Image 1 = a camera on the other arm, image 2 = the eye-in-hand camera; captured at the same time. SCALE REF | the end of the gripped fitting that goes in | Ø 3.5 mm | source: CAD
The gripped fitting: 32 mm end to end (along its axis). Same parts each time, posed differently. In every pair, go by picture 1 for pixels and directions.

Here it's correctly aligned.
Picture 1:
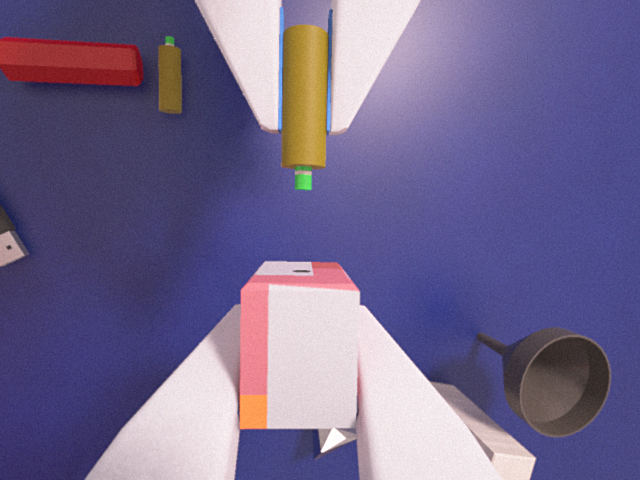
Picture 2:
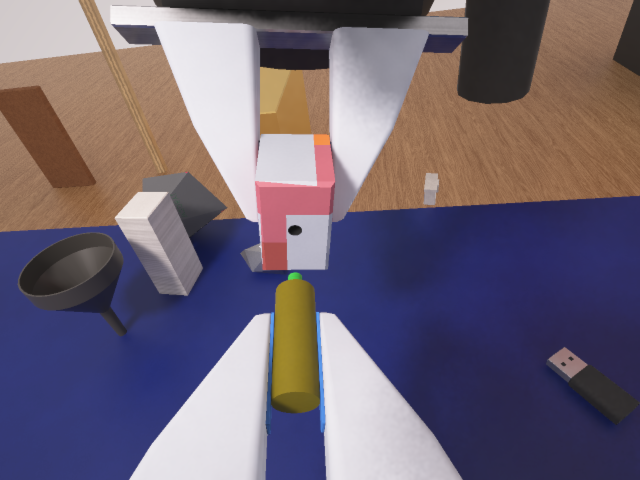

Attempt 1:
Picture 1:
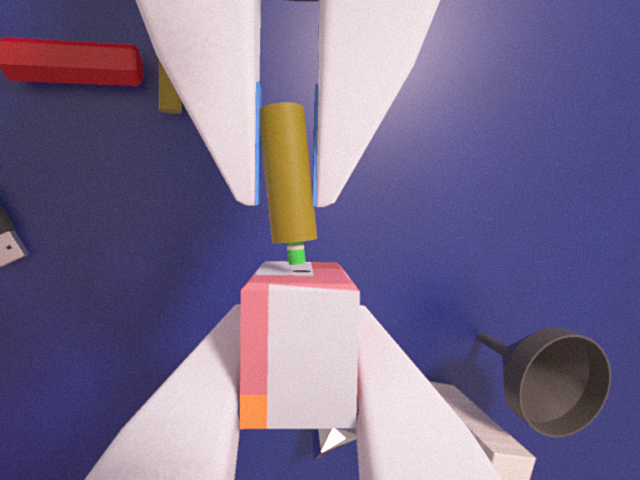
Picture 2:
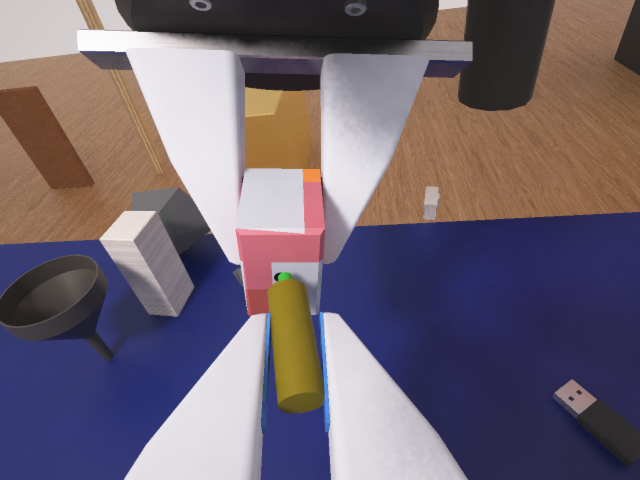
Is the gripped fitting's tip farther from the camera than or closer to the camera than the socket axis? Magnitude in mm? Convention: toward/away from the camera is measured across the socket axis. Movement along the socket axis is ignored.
2.6 mm closer
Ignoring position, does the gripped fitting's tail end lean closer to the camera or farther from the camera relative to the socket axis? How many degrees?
1° farther

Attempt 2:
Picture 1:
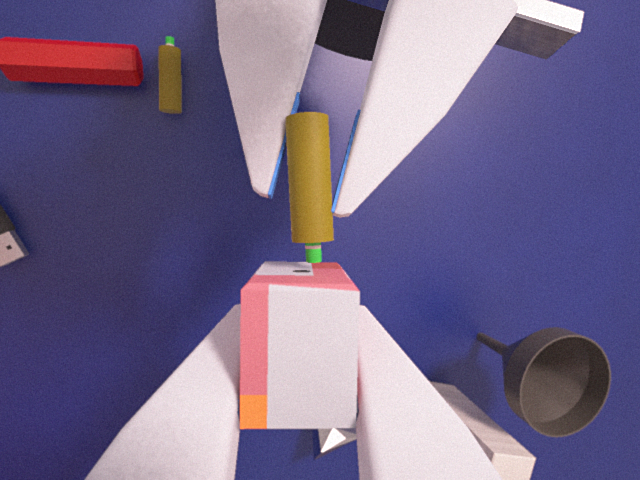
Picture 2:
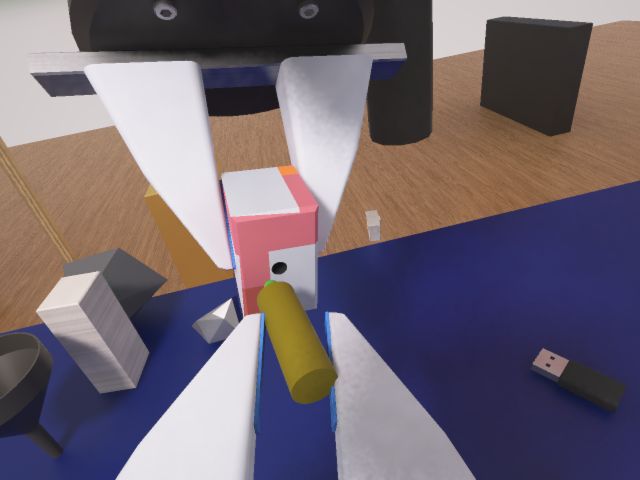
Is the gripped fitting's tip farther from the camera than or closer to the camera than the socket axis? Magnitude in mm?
3.6 mm farther
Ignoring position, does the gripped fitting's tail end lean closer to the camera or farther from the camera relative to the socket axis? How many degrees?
1° closer
